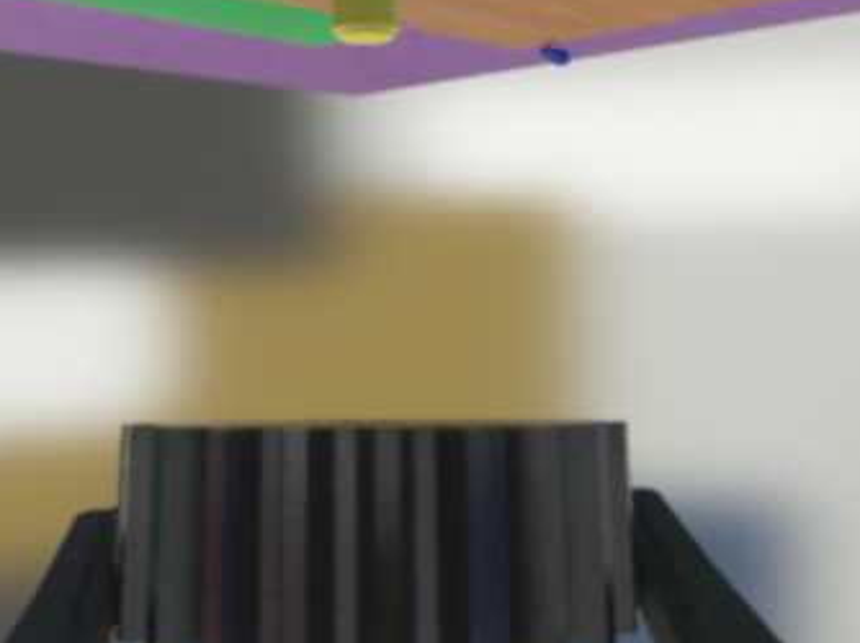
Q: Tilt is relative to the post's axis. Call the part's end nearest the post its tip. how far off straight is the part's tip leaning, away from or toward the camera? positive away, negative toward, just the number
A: +9°

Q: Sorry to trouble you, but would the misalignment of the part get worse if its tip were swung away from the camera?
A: Yes
